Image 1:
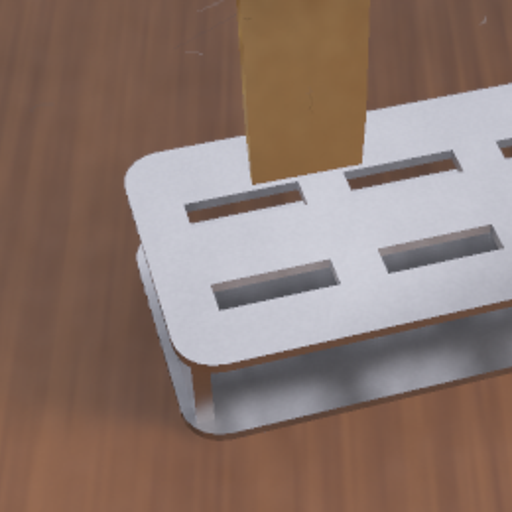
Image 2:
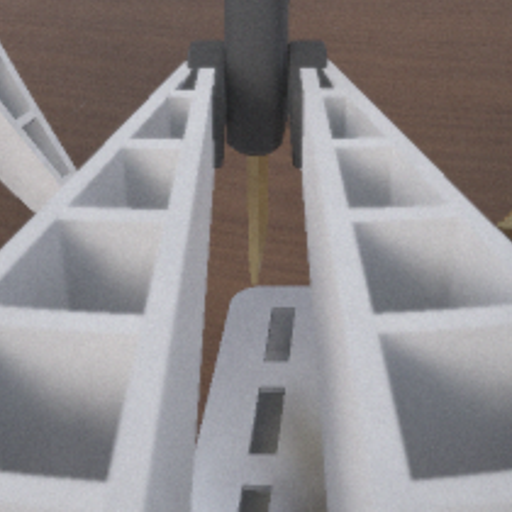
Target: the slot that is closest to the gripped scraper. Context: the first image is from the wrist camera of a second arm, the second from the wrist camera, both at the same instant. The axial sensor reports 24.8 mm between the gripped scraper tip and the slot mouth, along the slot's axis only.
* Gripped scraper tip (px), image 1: (306, 172)
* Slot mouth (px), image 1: (275, 284)
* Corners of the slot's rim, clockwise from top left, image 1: (210, 284), (330, 258), (341, 284), (219, 310)
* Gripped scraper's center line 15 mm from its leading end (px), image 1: (305, 80)
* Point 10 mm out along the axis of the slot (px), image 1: (275, 240)
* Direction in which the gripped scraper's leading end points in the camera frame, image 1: [0.02, 0.60, 0.80]
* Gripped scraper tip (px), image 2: (259, 261)
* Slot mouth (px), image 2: (280, 334)
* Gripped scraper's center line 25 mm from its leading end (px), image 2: (258, 162)
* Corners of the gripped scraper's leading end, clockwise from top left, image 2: (261, 240), (266, 240), (256, 283), (251, 283)
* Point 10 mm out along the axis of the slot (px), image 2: (277, 301)
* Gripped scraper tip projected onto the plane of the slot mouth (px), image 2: (268, 345)
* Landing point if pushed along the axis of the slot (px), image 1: (305, 289)

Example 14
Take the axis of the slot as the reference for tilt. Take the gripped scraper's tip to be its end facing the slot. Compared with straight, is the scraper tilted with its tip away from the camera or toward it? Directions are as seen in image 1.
It's tilted with its tip toward the camera.

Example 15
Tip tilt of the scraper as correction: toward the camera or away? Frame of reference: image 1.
As correction, the tip should be tilted 4° away from the camera.

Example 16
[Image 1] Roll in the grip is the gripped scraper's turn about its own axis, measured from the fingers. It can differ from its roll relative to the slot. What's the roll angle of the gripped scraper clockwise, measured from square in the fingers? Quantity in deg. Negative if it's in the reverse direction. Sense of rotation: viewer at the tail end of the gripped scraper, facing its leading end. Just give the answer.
7

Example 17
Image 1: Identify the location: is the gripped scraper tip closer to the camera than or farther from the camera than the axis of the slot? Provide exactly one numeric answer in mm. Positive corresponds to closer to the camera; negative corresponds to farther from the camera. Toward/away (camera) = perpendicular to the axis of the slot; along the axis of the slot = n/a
1

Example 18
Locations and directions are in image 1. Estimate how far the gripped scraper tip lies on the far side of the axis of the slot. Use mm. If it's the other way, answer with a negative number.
-1
